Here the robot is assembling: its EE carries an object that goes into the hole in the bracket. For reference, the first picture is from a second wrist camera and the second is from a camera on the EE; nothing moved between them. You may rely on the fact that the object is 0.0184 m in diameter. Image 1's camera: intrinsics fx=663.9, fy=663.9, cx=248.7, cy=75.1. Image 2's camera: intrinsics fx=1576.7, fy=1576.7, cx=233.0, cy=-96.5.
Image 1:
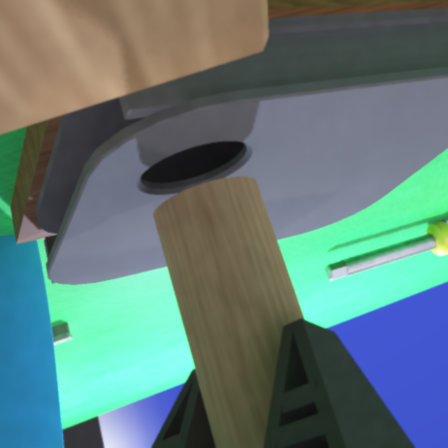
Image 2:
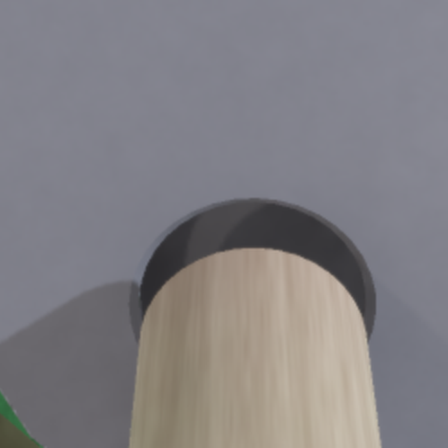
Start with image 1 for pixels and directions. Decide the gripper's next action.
It's lined up and straight, so slide it straight in.
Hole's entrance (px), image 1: x=195, y=169
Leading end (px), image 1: x=206, y=200
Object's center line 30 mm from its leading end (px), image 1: x=263, y=384
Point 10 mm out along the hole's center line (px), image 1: x=212, y=223
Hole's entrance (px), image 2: x=252, y=307
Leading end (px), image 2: x=253, y=347
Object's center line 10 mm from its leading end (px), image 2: x=254, y=426
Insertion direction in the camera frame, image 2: [0.00, -0.32, 0.95]
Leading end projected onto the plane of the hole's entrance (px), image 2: x=252, y=306
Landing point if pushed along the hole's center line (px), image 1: x=196, y=169
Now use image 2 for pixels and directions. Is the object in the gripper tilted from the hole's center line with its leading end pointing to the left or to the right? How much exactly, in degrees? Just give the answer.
0°
